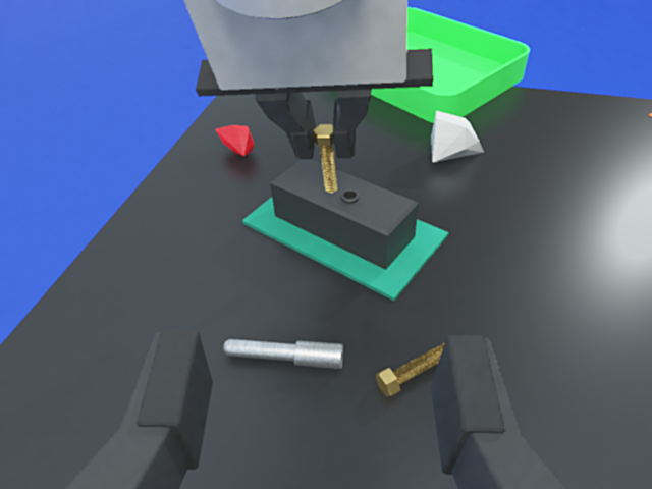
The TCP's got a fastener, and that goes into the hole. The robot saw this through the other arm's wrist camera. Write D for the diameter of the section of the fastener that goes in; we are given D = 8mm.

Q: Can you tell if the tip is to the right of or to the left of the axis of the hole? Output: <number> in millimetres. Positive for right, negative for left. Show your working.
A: Tip at (331, 188), hole at (349, 194)
Gap along the axis ≈ 6.3 mm
Pushed straight in, it lands at (331, 196)
Its miss has a component of 18.3 px left
Scale that way ≈ 1.55 px/mm
Offset = 18.3 / 1.55 = 11.8 mm
Final answer: -11.8
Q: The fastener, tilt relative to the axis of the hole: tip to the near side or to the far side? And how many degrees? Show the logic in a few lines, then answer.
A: If it were straight, the fastener would be seen about 52° from end-on
It's seen about 50° from end-on
Its back end leans 52 - 50 = 2° to the near side, so its tip points to the far side
Final answer: 2° to the far side
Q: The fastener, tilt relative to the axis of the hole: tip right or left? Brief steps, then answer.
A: Tip at (331, 188)
30 mm back along its center line: (326, 150)
If it were straight, that would be at (329, 149)
The difference has a component of 2.8 px left
At about 1.68 px/mm, that's 2.8 / 1.68 = 1.7 mm
Its back end leans asin(1.7 / 30) = 3° that way, so its tip points right
Final answer: right
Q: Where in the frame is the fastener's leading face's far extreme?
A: (331, 184)
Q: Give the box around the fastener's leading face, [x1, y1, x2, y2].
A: [325, 184, 337, 192]
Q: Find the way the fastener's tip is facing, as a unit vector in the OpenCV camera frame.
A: [0.10, 0.69, 0.71]
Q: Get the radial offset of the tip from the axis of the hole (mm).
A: 11.8
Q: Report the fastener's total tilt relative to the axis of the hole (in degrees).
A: 4
